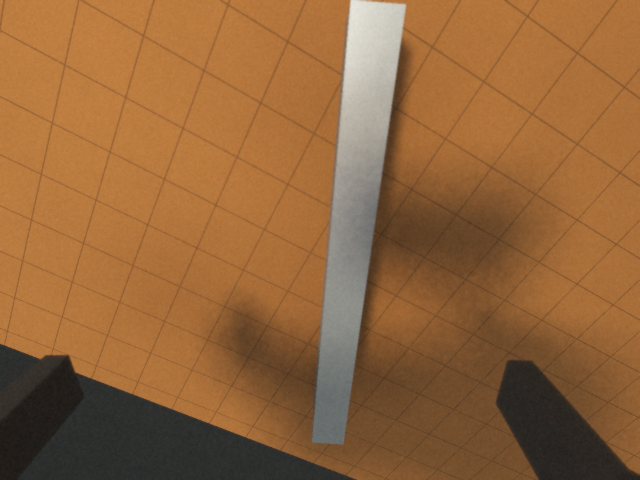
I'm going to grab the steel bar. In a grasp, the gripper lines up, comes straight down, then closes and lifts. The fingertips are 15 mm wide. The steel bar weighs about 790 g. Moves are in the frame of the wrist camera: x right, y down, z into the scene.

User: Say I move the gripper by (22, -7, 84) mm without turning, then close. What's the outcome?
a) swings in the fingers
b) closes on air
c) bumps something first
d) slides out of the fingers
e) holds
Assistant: e

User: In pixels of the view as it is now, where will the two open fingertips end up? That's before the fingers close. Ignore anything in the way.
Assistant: (240, 295) and (453, 297)

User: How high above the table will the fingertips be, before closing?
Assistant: 8 mm

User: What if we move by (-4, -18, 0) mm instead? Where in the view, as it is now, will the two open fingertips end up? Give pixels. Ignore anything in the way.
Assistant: (62, 308) and (485, 311)

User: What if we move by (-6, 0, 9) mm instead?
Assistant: (79, 364) and (461, 368)

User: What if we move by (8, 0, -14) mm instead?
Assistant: (67, 404) and (575, 411)

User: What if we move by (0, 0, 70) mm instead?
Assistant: (186, 315) and (418, 317)

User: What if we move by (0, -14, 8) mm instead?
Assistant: (98, 316) and (485, 320)

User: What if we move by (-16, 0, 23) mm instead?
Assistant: (80, 348) and (414, 352)
